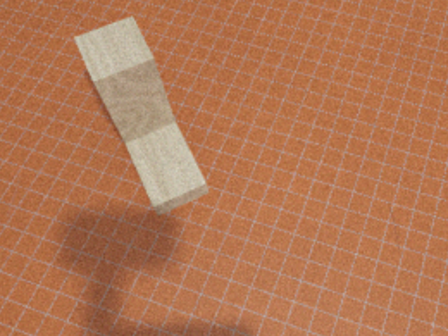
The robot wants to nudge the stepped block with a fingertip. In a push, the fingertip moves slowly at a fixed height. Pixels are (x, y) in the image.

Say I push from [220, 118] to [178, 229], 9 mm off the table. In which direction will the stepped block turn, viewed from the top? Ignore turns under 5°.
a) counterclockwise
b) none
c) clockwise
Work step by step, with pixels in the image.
In the image, it goes mostly down.
The center of mass is at [138, 105]. Projected to the push's height, it's at [146, 124].
The push's line passes right of the center of mass.
Pushing down, right of the center of mass, turns it clockwise.
Answer: c
